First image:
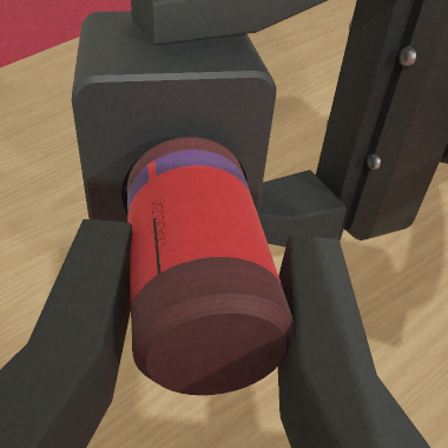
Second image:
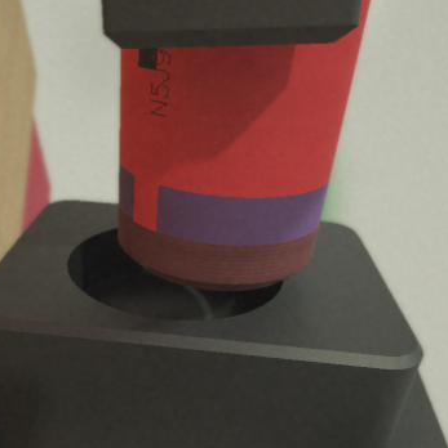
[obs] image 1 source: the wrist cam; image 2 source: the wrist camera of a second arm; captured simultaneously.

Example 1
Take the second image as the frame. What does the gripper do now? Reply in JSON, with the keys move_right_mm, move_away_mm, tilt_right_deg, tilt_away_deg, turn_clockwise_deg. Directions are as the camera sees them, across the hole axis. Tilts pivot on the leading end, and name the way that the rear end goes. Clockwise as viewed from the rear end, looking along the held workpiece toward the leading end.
{"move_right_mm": -5.0, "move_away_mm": -0.4, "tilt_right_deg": 0, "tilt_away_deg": 0, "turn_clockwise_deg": 0}
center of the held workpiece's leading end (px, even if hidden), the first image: (184, 182)
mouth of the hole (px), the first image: (185, 193)
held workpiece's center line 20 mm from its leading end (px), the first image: (196, 243)
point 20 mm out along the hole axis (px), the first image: (196, 253)
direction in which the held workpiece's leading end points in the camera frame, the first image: [-0.11, -0.64, 0.76]
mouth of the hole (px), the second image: (175, 263)
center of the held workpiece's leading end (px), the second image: (212, 252)
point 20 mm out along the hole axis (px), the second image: (187, 113)
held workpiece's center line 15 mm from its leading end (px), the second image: (225, 140)
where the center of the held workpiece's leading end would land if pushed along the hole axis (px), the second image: (210, 266)
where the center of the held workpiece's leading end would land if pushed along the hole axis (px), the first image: (183, 176)
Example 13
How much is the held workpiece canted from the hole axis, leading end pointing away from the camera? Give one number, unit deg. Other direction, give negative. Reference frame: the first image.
0
